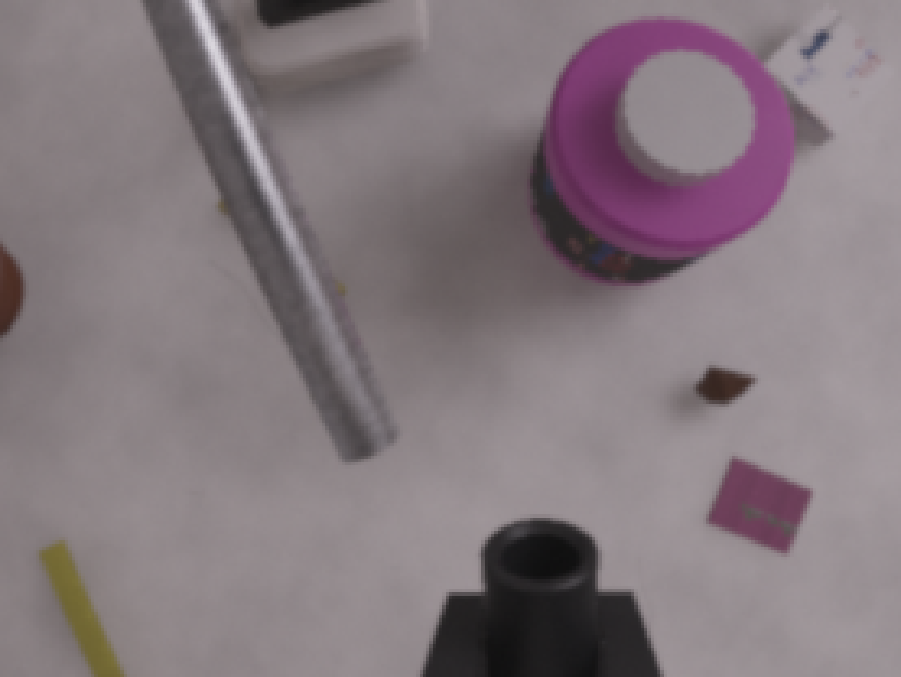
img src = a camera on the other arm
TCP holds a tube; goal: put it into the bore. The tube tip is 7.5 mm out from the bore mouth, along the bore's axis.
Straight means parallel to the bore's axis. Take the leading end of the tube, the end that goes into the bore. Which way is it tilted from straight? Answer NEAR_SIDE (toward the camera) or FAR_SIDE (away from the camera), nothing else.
NEAR_SIDE
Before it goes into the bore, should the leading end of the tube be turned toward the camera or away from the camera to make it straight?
away
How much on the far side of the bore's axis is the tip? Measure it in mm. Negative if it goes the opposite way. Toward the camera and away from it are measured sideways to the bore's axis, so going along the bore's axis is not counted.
13.9
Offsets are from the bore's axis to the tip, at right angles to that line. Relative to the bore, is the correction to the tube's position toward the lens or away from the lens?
Toward the lens
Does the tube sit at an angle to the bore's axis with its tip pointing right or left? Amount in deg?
Right, 18 deg
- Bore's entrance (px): [540, 550]
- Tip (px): [370, 446]
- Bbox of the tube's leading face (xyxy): [340, 429, 401, 463]
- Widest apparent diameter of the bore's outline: 79 px
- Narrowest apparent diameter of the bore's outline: 48 px
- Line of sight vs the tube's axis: 73 deg
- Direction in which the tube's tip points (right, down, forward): [0.33, 0.83, 0.45]
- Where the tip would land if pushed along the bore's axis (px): [377, 496]
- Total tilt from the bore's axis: 21 deg
